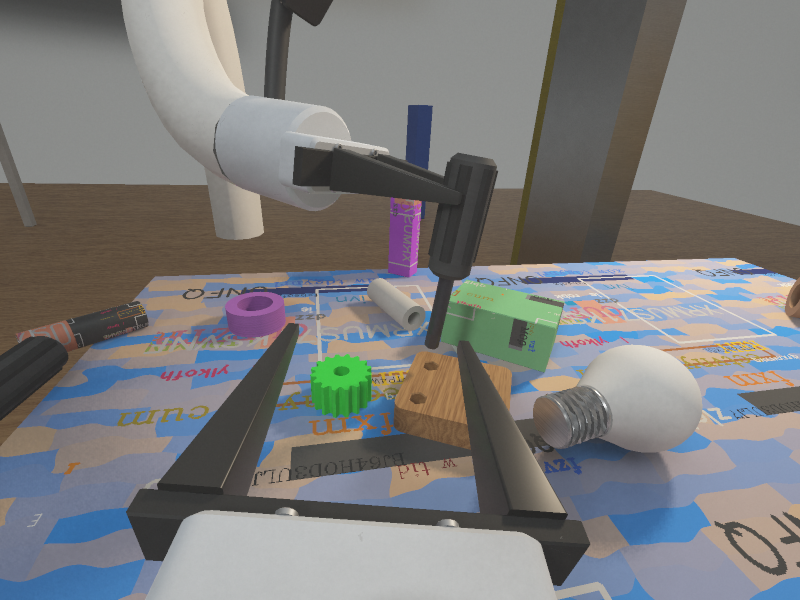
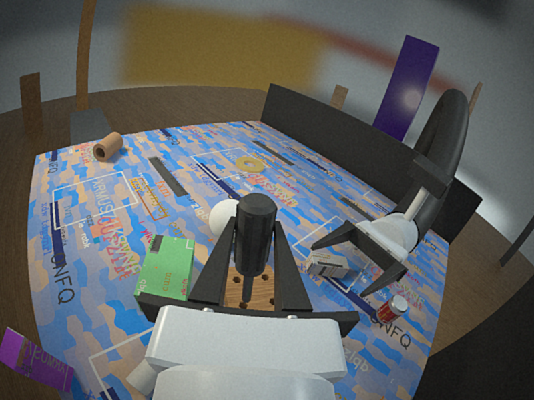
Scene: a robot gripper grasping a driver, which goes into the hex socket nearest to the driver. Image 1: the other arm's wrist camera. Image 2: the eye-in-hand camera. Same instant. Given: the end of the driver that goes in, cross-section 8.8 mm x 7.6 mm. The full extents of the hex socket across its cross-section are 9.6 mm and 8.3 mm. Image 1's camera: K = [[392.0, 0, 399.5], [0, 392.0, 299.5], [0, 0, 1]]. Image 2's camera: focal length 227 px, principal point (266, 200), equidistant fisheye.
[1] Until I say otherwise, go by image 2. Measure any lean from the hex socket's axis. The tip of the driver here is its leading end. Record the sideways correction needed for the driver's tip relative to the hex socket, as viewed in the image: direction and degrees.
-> Left, 8°

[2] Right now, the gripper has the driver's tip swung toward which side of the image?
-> Right

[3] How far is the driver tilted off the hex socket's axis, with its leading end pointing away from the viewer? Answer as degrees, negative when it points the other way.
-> -2

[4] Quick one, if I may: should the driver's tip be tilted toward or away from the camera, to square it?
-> Away

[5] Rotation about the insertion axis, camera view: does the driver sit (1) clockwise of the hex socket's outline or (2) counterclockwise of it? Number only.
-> 1

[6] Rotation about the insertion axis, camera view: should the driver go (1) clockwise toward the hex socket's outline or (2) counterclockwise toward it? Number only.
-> 2

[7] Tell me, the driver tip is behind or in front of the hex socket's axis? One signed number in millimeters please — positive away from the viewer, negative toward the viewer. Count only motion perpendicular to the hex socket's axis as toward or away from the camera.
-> -0.7

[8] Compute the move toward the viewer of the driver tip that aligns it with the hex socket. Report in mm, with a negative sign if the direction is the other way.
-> -0.7

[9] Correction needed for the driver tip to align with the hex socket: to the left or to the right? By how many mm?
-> left, 0.4 mm
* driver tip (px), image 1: (431, 346)
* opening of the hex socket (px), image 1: (430, 365)
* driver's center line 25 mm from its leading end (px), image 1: (439, 309)
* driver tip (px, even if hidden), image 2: (246, 299)
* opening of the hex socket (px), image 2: (243, 305)
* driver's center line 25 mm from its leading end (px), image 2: (247, 284)
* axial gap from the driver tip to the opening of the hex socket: 14.0 mm
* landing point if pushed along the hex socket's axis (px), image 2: (243, 306)
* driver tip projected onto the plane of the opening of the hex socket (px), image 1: (429, 365)

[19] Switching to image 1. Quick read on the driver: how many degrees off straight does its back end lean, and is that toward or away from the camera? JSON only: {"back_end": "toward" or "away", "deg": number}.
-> {"back_end": "away", "deg": 5}

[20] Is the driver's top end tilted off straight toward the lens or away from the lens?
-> Away from the lens, 5 degrees.
